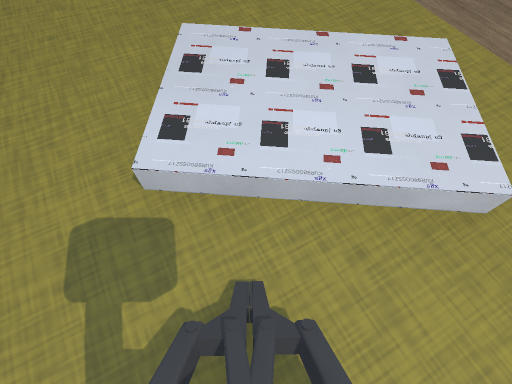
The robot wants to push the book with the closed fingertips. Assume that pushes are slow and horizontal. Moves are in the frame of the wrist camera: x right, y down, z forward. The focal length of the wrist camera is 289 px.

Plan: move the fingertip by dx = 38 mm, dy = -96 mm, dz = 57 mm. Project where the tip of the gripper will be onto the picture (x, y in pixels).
[308, 112]

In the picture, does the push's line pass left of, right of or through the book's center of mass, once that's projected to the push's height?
Through it

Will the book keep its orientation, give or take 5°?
Yes
